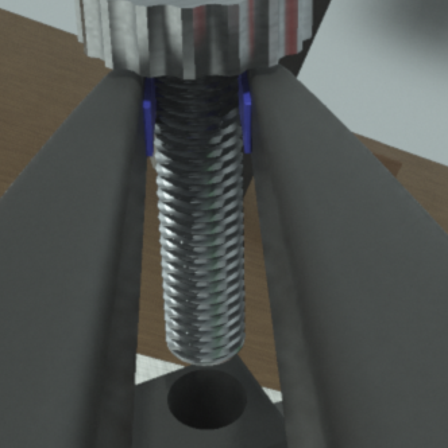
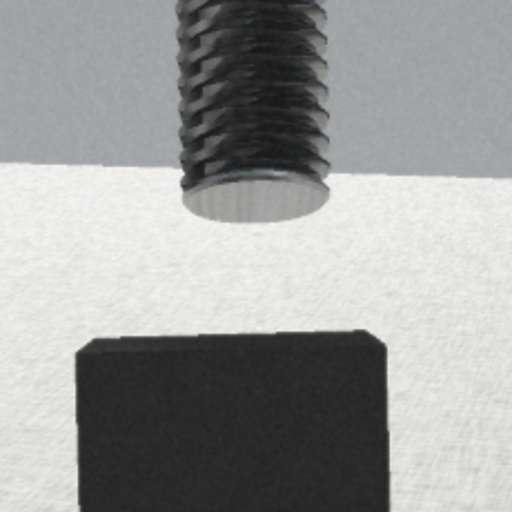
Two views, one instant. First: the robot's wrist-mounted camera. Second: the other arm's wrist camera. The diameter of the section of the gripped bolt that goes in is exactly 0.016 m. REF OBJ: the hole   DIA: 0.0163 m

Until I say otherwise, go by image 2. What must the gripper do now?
It's lined up and straight, so guide it straight in.
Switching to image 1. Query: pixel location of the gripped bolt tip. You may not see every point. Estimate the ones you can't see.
[205, 338]
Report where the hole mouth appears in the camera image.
[207, 398]
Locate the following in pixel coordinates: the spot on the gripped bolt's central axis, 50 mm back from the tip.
[197, 113]
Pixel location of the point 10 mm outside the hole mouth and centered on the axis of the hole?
[206, 360]
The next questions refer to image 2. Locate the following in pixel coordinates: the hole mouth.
[260, 354]
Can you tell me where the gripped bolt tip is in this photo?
[255, 203]
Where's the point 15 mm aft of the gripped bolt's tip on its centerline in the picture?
[252, 58]
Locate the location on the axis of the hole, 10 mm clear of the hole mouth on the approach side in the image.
[257, 257]
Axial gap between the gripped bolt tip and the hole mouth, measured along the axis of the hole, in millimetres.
15.5 mm
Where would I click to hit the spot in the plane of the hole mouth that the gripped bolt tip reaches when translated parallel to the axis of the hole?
[259, 354]
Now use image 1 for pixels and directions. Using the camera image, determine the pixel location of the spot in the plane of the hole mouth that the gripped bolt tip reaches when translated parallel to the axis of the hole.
[207, 398]
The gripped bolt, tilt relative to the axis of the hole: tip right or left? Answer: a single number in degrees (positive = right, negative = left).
0.4
